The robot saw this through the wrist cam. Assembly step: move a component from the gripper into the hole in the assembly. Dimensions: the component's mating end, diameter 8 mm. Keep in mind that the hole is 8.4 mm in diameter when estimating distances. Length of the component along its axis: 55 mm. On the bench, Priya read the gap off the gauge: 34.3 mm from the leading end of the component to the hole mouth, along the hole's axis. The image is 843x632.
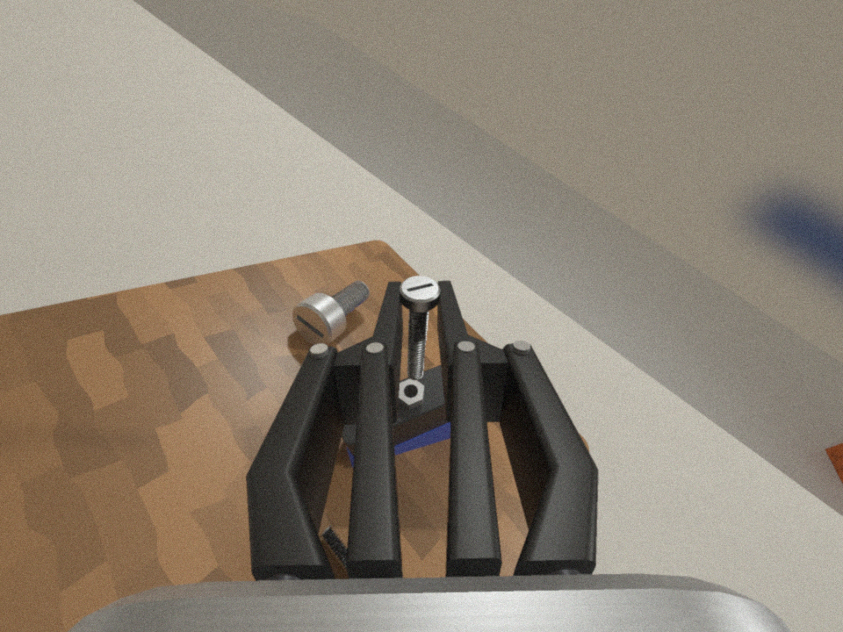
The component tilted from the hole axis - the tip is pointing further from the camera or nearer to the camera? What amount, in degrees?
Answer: 10 degrees nearer

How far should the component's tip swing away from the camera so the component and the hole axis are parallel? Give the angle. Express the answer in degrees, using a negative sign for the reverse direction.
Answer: 10

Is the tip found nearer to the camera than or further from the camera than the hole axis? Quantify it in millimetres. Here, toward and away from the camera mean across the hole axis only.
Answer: 6.1 mm nearer

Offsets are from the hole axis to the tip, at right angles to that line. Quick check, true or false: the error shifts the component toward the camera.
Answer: True

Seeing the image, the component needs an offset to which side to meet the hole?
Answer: The left

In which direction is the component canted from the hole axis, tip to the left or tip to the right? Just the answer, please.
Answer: left
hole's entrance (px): [410, 391]
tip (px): [415, 374]
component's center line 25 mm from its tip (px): [417, 340]
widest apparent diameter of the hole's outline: 15 px
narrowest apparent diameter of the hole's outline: 14 px
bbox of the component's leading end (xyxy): [407, 367, 422, 380]
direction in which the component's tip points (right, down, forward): [-0.05, 0.71, 0.70]
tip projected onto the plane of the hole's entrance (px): [416, 400]
